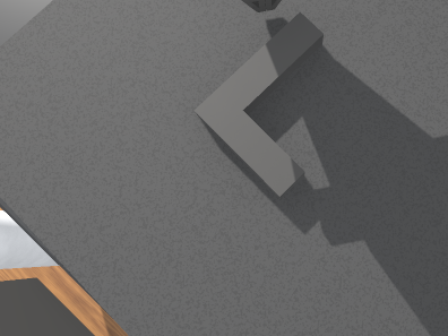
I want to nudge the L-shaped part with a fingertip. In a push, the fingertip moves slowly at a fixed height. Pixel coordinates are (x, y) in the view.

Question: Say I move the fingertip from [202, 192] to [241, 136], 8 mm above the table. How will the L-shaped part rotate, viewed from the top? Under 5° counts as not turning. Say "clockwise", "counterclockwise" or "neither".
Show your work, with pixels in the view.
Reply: In the view, it goes mostly up.
The center of mass is at [261, 104].
The push's line passes through the center of mass.
Pushing up, through the center of mass, slides it with almost no turn.
Answer: neither
